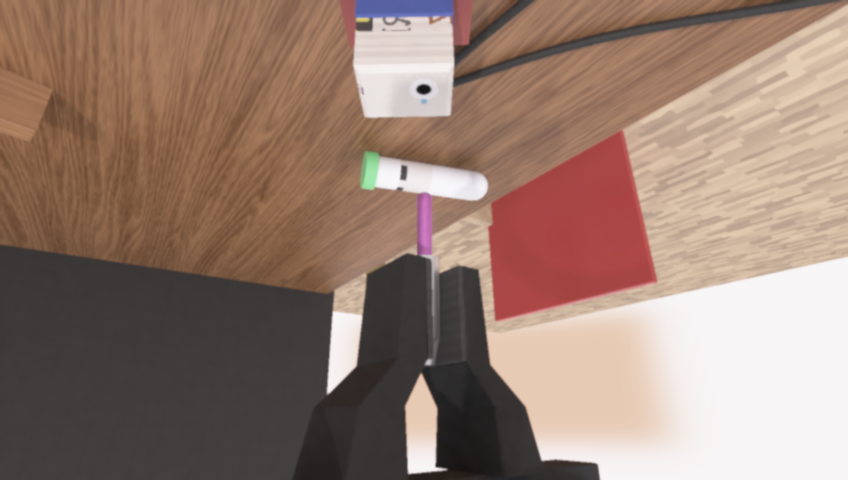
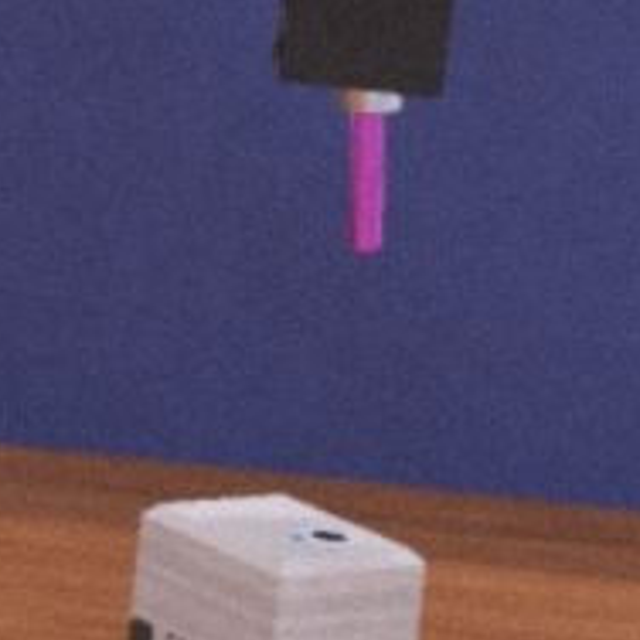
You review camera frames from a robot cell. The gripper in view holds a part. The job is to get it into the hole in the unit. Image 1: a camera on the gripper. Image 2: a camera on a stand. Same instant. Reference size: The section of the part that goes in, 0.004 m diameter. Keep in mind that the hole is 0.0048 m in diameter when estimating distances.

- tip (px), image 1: [424, 194]
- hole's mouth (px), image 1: [423, 89]
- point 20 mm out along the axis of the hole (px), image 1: [424, 144]
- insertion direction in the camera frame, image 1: [-0.01, -0.92, 0.38]
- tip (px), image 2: [365, 249]
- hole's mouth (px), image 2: [329, 536]
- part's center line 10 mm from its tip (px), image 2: [366, 170]
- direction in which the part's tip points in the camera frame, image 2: [-0.01, 0.99, 0.15]
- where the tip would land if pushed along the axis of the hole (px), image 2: [331, 536]
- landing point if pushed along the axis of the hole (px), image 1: [423, 88]

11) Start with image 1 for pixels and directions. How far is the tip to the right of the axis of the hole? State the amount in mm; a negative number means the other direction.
0

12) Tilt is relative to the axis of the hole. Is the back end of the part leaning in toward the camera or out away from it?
away
